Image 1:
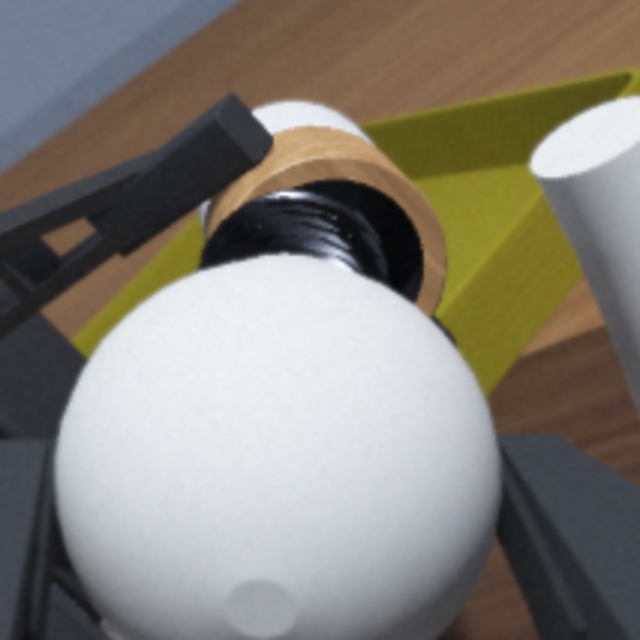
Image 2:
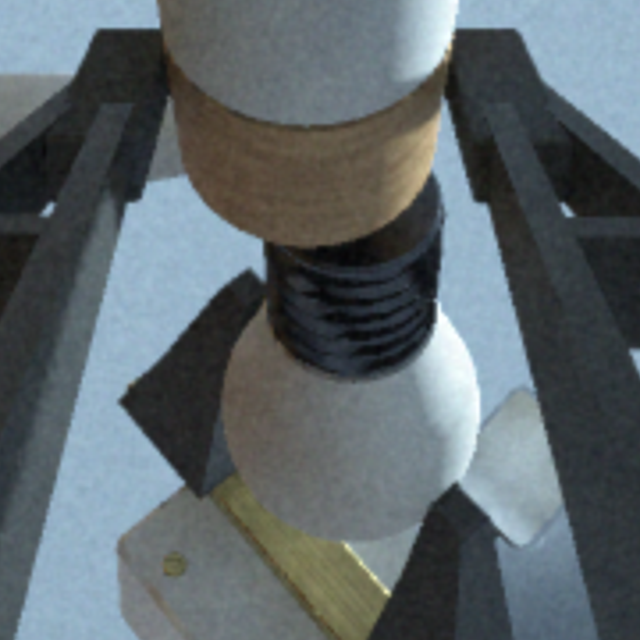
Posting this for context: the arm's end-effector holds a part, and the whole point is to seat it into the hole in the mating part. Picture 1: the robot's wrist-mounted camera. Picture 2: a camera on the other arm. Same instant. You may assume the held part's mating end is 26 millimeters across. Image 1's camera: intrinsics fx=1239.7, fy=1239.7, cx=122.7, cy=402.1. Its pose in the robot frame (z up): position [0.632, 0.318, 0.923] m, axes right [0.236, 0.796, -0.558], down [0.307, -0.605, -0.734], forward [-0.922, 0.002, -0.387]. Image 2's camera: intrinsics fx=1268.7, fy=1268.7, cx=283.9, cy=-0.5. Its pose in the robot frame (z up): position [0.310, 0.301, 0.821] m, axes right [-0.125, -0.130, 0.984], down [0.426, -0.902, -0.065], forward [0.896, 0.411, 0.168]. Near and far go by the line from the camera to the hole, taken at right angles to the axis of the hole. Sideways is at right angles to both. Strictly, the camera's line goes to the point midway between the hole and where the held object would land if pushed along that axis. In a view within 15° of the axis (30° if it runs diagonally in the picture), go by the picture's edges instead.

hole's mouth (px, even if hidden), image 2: (306, 131)

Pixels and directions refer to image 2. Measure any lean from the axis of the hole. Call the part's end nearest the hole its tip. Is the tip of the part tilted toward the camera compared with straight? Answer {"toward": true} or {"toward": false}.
{"toward": false}

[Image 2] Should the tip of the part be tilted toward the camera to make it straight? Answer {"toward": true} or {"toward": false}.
{"toward": true}
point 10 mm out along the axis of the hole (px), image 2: (306, 170)

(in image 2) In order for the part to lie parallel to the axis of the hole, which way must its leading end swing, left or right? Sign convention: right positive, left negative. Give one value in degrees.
+1

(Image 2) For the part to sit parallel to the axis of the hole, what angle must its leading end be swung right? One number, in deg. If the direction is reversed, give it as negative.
+1
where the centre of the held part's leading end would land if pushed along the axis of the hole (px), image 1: (284, 255)
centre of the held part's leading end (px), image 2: (353, 196)
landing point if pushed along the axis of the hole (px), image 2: (355, 152)

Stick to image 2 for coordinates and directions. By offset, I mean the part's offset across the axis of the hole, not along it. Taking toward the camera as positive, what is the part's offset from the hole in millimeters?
3 mm
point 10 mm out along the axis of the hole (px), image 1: (339, 291)
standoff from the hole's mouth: 1.2 cm
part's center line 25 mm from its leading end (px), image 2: (351, 303)

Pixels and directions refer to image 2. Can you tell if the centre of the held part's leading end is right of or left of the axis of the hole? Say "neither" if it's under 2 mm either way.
right

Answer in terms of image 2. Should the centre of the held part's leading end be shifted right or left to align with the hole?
left
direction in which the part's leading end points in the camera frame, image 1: [0.16, -0.46, 0.88]
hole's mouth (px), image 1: (329, 272)
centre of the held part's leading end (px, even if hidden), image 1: (293, 277)
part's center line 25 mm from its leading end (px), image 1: (285, 355)
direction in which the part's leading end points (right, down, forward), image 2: [-0.03, -0.75, -0.67]
